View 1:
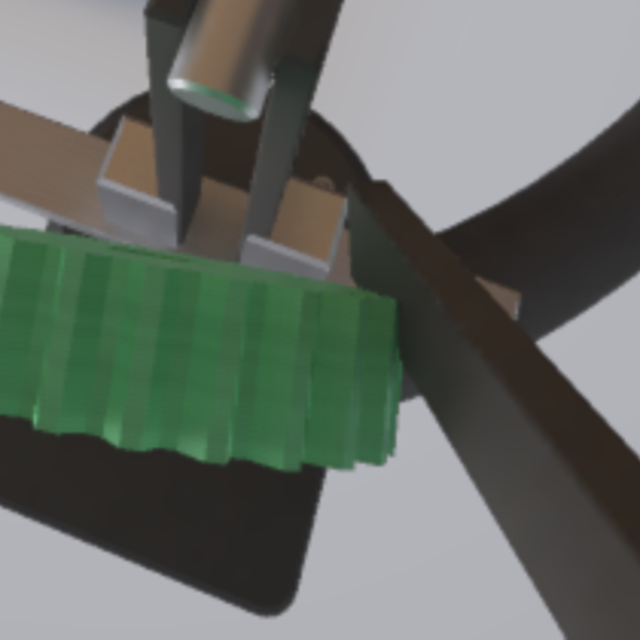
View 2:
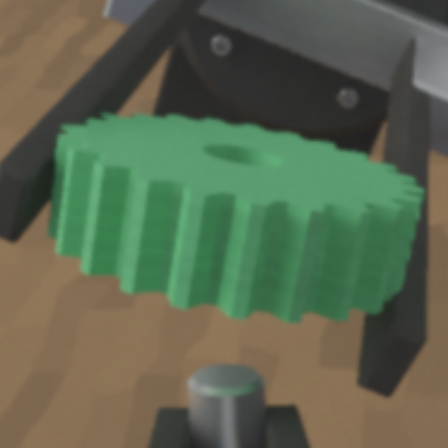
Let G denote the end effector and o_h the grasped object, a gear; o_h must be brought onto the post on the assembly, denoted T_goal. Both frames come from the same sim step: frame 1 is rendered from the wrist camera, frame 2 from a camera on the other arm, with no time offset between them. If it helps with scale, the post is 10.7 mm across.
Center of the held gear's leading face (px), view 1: (158, 255)
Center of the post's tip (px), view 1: (210, 105)
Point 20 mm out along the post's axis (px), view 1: (146, 284)
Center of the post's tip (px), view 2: (226, 375)
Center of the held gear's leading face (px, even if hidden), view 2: (226, 248)
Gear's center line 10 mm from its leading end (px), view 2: (238, 180)
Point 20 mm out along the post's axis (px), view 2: (222, 234)
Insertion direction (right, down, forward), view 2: [0.03, 0.99, 0.17]
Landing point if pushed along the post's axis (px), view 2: (229, 364)
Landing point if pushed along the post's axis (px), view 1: (214, 98)
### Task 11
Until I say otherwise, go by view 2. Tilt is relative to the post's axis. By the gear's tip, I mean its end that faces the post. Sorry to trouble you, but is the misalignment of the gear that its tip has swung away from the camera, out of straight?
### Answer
Yes
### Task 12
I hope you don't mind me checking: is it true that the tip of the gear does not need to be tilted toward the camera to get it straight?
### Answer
No
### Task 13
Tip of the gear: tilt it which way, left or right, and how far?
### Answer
11° to the right
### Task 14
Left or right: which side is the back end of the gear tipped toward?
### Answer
Right
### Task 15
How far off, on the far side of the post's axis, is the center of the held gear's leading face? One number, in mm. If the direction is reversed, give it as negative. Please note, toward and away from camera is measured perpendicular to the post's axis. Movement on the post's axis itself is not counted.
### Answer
+4.3
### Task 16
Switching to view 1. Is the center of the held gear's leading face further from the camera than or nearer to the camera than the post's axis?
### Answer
Nearer
